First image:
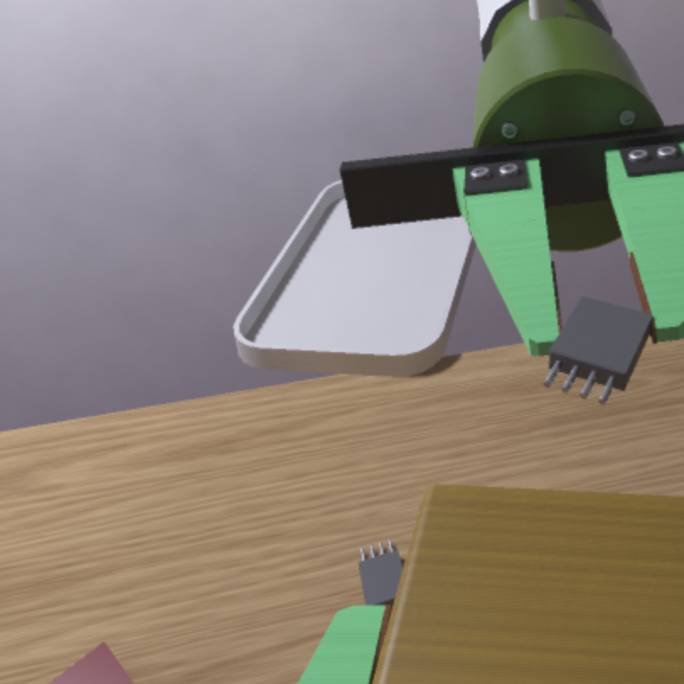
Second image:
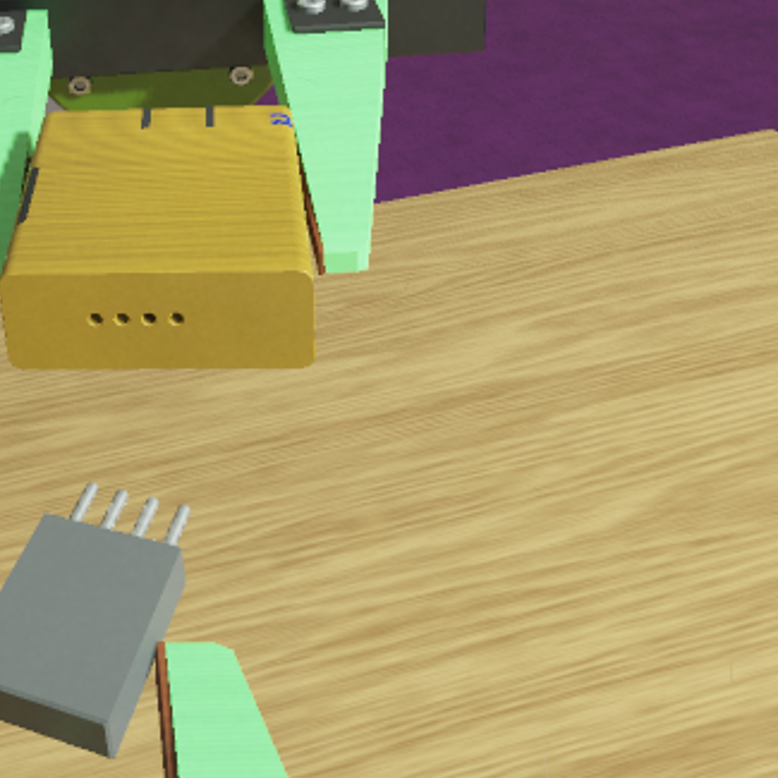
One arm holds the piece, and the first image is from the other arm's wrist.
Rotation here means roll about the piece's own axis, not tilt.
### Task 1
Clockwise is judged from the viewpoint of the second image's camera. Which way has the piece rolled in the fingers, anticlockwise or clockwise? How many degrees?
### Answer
Anticlockwise, 8 degrees
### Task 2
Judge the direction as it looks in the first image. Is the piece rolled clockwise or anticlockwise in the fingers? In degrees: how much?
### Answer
Clockwise, 8 degrees
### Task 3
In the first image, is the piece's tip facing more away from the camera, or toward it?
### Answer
Toward
